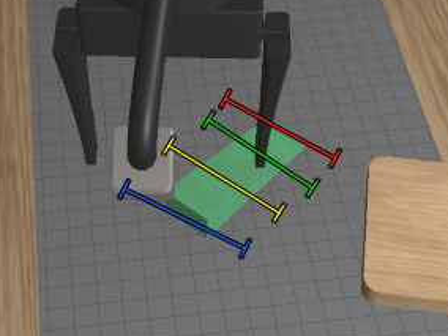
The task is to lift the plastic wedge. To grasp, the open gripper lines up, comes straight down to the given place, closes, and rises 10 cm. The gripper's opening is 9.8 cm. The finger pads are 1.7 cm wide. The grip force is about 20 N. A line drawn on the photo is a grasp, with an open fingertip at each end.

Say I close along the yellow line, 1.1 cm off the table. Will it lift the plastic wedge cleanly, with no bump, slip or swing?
Yes.
